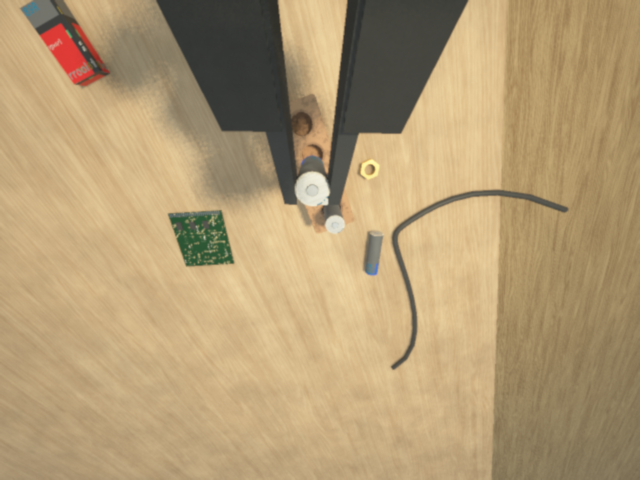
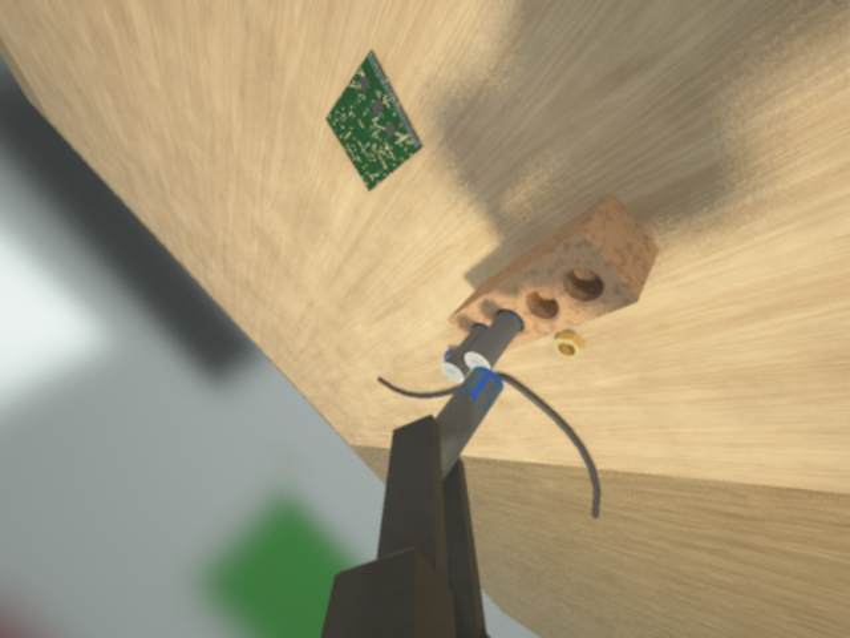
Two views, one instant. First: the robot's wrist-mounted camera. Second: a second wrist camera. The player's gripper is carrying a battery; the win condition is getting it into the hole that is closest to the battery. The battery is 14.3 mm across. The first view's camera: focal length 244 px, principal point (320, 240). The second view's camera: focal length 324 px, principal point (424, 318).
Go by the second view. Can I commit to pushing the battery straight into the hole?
Yes. It's lined up and straight, so slide it straight in.
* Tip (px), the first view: (312, 168)
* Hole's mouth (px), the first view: (312, 155)
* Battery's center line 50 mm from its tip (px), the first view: (312, 189)
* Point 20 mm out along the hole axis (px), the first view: (312, 159)
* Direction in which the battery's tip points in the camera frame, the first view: [-0.03, -0.44, 0.90]
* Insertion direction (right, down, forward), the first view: [-0.03, -0.44, 0.90]
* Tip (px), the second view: (488, 378)
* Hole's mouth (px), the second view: (540, 307)
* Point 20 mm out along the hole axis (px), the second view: (523, 332)
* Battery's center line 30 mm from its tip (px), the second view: (446, 437)
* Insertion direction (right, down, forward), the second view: [0.59, -0.58, 0.56]
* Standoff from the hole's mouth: 51.5 mm
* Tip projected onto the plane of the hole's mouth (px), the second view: (538, 307)
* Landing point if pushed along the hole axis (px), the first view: (312, 156)
